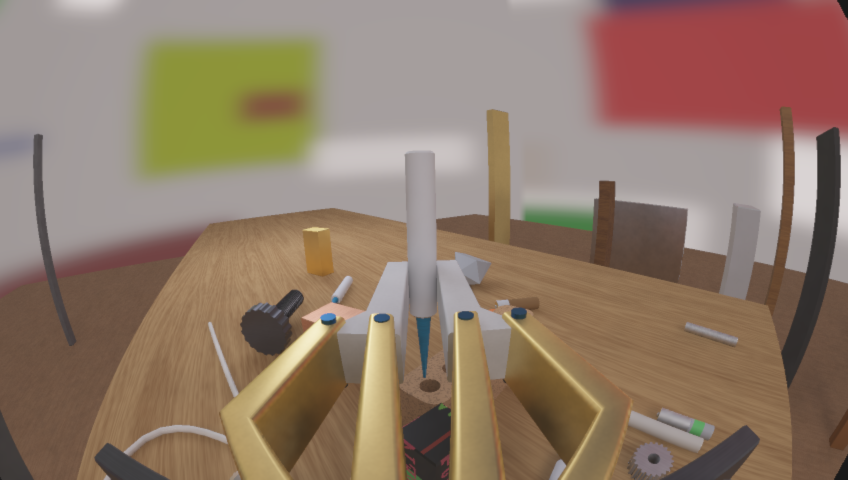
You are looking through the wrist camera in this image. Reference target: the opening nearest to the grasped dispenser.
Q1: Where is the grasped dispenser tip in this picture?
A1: (424, 377)
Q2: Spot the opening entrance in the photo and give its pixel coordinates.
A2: (429, 385)
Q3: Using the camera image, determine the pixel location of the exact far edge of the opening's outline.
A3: (429, 379)
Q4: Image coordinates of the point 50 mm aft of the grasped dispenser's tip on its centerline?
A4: (422, 288)
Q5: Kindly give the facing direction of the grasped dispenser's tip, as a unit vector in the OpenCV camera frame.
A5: [0.02, 0.98, 0.19]
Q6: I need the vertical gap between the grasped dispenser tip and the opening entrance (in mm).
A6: 7.1 mm
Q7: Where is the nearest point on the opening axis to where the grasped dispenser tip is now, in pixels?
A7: (429, 375)
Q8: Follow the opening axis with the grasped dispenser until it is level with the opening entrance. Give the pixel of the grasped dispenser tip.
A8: (424, 387)
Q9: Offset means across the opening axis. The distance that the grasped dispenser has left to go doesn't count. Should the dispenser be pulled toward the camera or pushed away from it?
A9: pushed
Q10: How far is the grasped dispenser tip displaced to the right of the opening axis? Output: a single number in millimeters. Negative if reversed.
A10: -2.6
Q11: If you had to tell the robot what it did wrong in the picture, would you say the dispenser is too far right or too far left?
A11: I'd say it's too far left.
